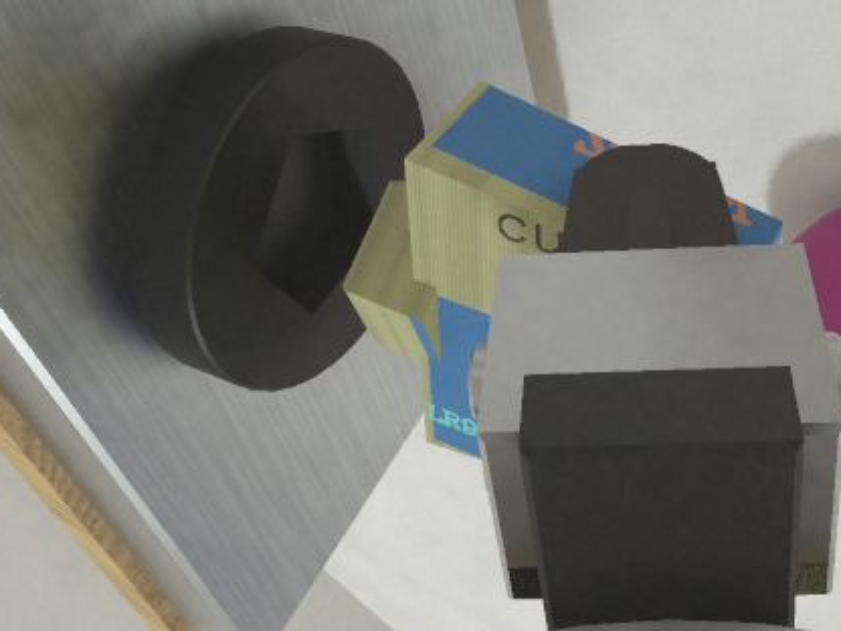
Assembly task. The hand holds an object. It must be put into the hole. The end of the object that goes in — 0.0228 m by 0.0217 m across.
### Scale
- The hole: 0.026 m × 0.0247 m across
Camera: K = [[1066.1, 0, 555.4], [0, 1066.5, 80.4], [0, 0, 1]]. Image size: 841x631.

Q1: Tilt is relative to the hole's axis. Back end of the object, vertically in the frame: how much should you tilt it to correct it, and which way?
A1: 4°, up

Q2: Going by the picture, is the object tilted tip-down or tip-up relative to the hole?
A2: tip-up

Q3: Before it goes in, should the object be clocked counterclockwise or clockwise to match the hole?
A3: counterclockwise

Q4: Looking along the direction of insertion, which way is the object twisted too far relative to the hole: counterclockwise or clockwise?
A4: clockwise

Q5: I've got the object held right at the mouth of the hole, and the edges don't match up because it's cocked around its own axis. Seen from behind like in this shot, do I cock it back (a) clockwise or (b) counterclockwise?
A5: b

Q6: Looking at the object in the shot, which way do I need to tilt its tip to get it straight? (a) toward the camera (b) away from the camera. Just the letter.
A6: b

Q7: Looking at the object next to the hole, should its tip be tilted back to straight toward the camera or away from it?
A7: Its tip should be tilted back away from the camera.

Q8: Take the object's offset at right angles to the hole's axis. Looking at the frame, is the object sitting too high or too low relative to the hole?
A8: Too low

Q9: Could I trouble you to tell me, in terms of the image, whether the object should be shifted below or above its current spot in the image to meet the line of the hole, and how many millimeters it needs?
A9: Above, 1.7 mm

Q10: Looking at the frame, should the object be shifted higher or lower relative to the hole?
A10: Higher

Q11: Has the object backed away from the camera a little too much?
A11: Yes

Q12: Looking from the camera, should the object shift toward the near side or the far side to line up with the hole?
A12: Near side
